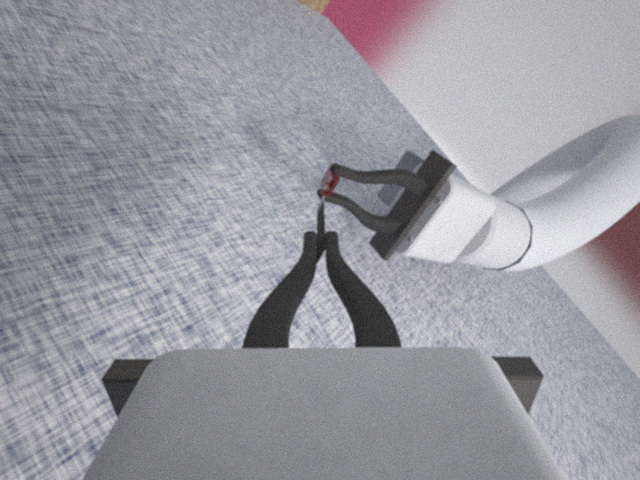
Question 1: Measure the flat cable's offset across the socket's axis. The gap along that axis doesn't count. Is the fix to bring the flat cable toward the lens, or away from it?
Toward the lens, 1.7 mm.

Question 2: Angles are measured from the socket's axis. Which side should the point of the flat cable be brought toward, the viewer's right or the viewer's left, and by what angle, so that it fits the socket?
The viewer's right, 2°

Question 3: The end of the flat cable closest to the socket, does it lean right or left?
It leans left.

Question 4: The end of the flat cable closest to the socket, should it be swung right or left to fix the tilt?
It should be swung right.

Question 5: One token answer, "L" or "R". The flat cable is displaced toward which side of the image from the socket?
L

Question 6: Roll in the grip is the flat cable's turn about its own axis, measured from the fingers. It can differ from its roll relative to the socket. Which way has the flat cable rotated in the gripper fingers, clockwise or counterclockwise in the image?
Clockwise
